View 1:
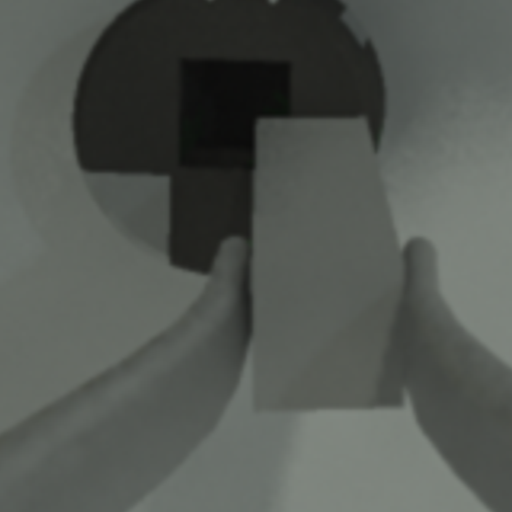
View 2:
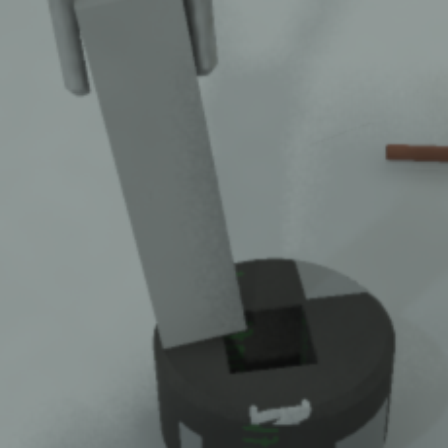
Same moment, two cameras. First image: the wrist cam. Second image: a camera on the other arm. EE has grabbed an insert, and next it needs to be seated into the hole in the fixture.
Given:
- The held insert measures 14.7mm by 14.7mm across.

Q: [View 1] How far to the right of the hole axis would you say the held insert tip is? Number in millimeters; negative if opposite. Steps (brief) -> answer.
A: Tip at x=311, y=170, hole at x=233, y=114
Gap along the axis ≈ 1.3 mm
Pushed straight in, it lands at x=312, y=168
Its miss has a component of 78.3 px right
Scale that way ≈ 7.28 px/mm
Offset = 78.3 / 7.28 = 10.8 mm
So: 10.8

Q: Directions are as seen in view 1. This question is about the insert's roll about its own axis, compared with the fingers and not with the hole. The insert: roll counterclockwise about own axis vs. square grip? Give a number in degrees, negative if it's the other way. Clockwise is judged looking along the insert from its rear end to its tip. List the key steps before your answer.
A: Across its tip, its midline runs from x=257, y=171 to x=365, y=170
Square in the fingers, that would run from x=257, y=171 to x=365, y=169
So it's rolled about 0°
So: 0

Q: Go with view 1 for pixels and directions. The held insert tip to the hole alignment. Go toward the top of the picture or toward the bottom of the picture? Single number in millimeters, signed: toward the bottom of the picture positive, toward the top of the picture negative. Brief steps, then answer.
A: Tip at x=311, y=170, hole at x=233, y=114
Gap along the axis ≈ 1.3 mm
Pushed straight in, it lands at x=312, y=168
Its miss has a component of 53.1 px toward the bottom of the picture
Scale that way ≈ 7.2 px/mm
Offset = 53.1 / 7.2 = 7.4 mm
So: -7.4

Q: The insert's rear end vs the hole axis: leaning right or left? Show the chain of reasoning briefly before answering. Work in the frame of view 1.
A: Tip at x=311, y=170
50 mm back along its center line: x=324, y=293
If it were straight, that would be at x=264, y=273
The difference has a component of 58.9 px right
At about 9.53 px/mm, that's 58.9 / 9.53 = 6.2 mm
Its rear end leans asin(6.2 / 50) = 7° that way, so its tip points left
So: right

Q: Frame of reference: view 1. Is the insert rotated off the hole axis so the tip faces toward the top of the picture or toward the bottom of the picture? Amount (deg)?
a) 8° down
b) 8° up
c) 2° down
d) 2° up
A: d

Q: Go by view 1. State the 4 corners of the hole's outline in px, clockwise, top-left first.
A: x=180, y=58, x=289, y=62, x=287, y=171, x=178, y=166

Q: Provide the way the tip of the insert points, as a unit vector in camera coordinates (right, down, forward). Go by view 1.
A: [-0.07, -0.17, 0.98]

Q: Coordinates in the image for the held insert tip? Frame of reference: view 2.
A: x=198, y=312

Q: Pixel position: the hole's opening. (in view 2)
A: x=266, y=337

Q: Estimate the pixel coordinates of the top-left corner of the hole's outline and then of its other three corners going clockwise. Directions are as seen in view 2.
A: x=218, y=314, x=301, y=304, x=318, y=362, x=230, y=372

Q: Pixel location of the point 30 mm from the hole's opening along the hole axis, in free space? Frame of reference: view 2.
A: x=266, y=196

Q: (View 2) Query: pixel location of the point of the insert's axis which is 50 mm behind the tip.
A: x=140, y=59

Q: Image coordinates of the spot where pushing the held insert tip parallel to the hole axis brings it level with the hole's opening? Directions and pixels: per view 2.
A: x=198, y=318
